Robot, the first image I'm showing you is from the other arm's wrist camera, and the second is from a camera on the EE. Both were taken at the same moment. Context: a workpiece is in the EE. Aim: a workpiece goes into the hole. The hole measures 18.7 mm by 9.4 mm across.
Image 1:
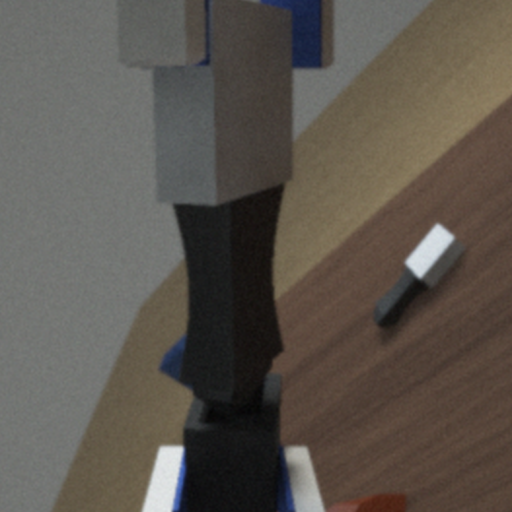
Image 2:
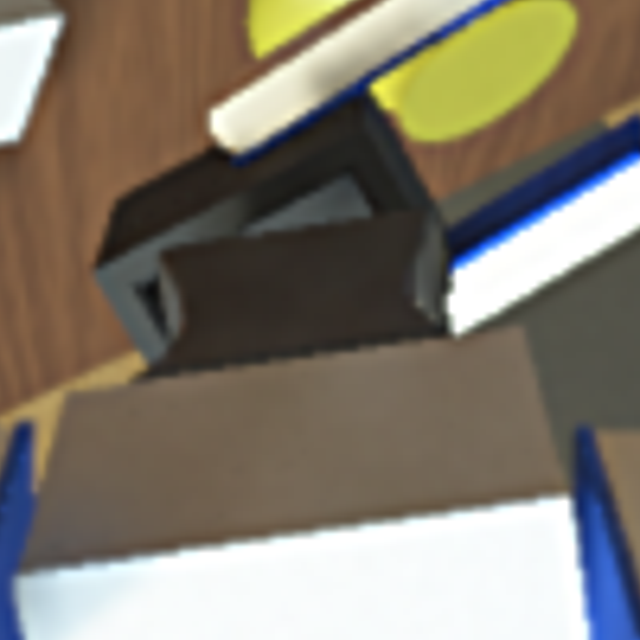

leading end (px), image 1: [234, 405]
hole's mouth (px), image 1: [235, 398]
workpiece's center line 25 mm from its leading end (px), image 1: [232, 266]
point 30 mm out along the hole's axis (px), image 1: [233, 234]
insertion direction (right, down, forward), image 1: [0.01, 0.92, 0.40]
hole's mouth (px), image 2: [274, 282]
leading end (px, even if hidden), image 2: [306, 265]
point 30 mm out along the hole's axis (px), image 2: [267, 409]
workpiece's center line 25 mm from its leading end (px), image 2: [305, 366]
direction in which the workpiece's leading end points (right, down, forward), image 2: [0.00, -0.25, 0.97]
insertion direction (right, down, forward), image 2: [0.00, -0.25, 0.97]
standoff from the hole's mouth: 0.2 mm
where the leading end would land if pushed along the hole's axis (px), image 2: [306, 265]
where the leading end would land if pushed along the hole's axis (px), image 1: [234, 405]
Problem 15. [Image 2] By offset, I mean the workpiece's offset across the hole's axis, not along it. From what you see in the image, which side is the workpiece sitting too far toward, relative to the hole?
The right
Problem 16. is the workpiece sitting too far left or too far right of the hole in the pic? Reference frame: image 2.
too far right
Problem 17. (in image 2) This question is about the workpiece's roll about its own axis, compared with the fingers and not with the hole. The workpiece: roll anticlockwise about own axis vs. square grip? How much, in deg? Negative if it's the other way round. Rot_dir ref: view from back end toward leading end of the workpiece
9
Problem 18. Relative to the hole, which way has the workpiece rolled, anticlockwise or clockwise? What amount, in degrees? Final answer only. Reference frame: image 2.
20° clockwise
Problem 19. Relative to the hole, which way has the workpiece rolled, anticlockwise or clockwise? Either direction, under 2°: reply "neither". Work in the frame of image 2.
clockwise
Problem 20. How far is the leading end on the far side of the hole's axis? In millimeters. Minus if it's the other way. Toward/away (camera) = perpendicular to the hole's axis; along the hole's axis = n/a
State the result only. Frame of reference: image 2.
-1.5
